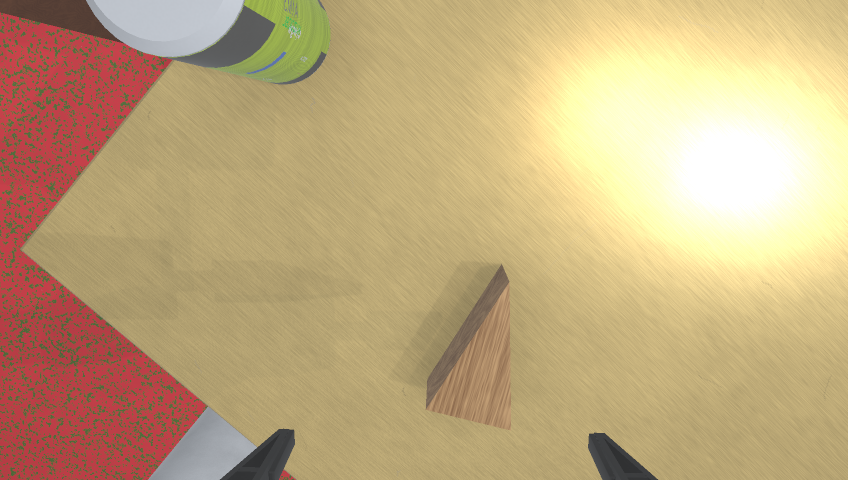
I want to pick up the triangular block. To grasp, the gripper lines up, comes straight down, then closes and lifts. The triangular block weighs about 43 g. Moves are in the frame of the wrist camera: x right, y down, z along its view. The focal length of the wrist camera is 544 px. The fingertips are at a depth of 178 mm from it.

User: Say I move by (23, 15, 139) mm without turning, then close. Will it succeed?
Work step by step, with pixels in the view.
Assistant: Open fingertips: (391, 375) and (555, 377)
Their height above the table: 12 mm
Way in: clear.
The fingers overlap it by 25 mm from their tips.
Width at the pads: 42 mm
Once gripped, the pads press on it about 15° from head-on.
Weight: about 43 g
Center of mass: (479, 361), 13 mm horizontally from the middle of where it's gripped
The pads can hold that.
Answer: Yes

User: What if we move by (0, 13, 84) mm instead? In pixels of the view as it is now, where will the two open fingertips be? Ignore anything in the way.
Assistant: (336, 400) and (535, 402)

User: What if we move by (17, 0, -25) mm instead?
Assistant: (333, 468) and (675, 473)
